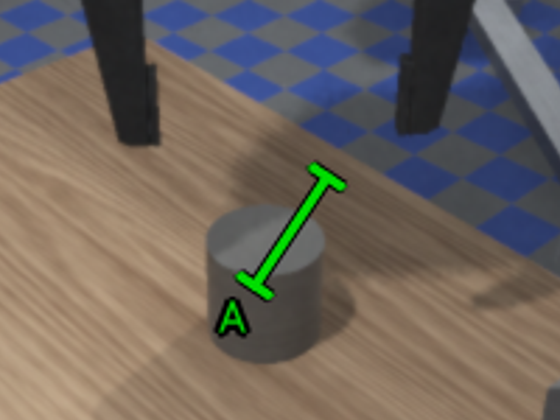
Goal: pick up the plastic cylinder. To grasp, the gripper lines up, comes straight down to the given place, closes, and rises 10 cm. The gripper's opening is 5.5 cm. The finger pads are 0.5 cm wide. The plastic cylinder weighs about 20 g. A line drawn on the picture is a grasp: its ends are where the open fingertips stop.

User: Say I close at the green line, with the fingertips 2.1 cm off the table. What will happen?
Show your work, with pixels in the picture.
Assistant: Open fingertips: (254, 285) and (327, 177)
Way in: a finger hits the plastic cylinder at (261, 261).
Answer: A finger hits the plastic cylinder on the way in.
